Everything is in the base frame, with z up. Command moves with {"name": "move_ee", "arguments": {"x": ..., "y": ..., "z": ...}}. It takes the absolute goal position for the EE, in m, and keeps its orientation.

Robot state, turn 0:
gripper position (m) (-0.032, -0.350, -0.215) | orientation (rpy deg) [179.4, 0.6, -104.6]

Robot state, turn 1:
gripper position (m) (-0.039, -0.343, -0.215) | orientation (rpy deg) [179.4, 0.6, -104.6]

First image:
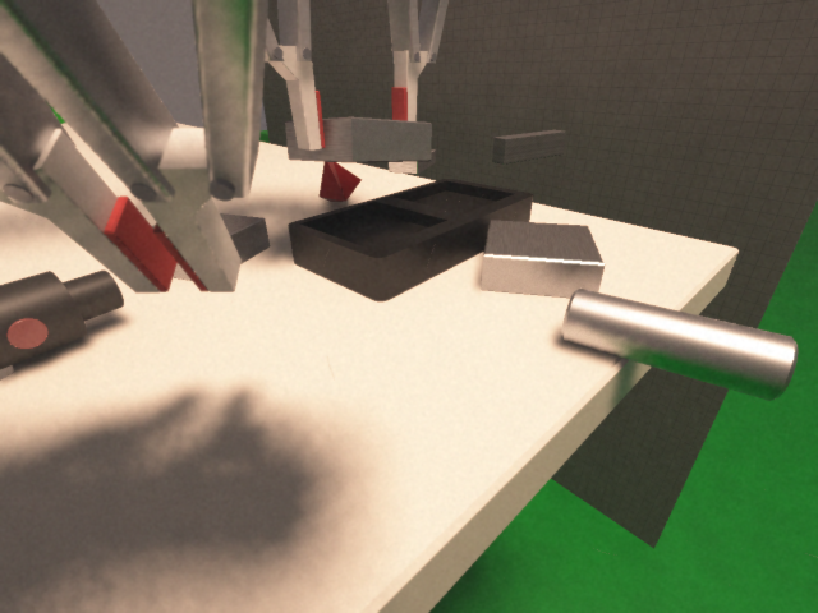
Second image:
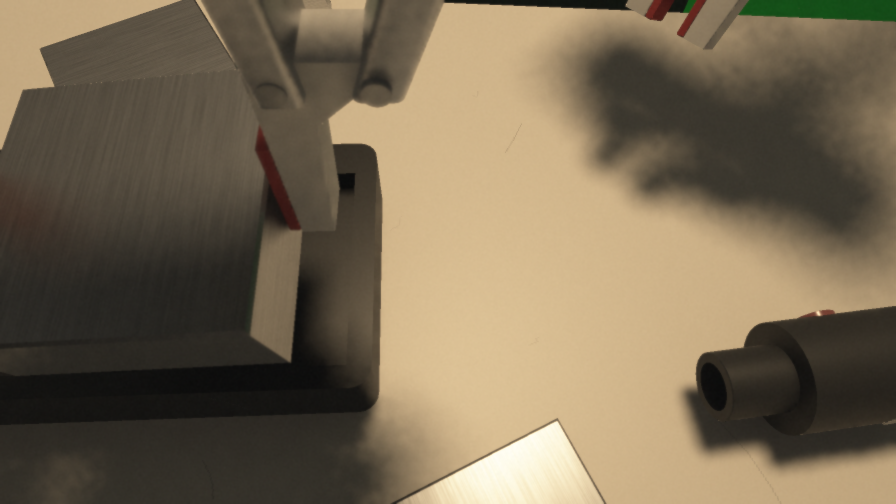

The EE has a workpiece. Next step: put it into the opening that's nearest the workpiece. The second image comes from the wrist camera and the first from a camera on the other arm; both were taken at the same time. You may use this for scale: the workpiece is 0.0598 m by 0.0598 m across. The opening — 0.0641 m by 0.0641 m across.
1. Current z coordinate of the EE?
-0.215
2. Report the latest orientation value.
[179.4, 0.6, -104.6]
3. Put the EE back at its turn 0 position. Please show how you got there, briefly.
Now at (-0.039, -0.343, -0.215)
Move by (0.007, -0.007, 0.000)
x: -0.039 + 0.007 = -0.032
y: -0.343 - 0.007 = -0.350
z: -0.215 + 0.000 = -0.215
Answer: {"name": "move_ee", "arguments": {"x": -0.032, "y": -0.350, "z": -0.215}}
